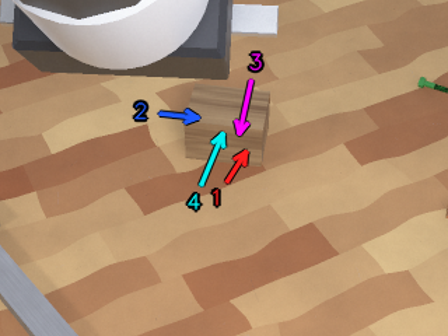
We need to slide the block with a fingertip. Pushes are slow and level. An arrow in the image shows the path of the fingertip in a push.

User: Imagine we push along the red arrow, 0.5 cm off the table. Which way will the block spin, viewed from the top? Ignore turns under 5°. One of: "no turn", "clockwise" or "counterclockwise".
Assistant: counterclockwise
